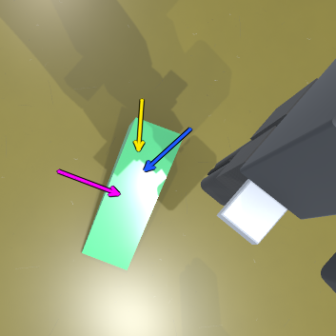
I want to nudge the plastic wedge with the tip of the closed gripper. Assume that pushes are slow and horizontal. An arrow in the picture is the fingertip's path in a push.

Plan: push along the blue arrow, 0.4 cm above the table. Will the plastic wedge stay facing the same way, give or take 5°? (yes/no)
yes
